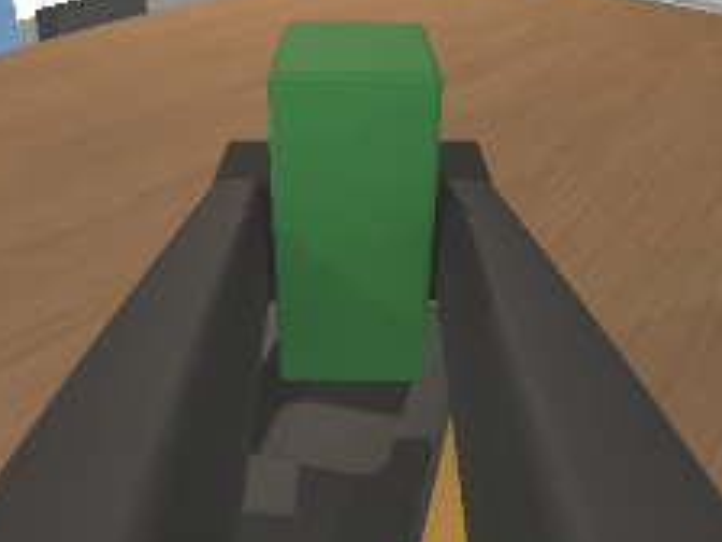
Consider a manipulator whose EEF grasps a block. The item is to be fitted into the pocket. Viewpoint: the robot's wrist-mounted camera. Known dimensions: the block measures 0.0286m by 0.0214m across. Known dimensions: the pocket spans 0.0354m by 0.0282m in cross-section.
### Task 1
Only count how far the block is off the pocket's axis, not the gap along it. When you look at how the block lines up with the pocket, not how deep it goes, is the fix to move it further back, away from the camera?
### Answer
Yes
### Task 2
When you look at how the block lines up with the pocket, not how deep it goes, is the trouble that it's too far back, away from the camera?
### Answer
No
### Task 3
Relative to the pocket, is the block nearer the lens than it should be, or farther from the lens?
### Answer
Nearer
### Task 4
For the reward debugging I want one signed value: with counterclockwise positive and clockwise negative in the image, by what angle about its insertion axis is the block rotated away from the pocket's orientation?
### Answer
14°
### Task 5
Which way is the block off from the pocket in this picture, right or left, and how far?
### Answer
Right, 4.4 mm
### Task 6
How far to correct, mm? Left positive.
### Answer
4.4 mm
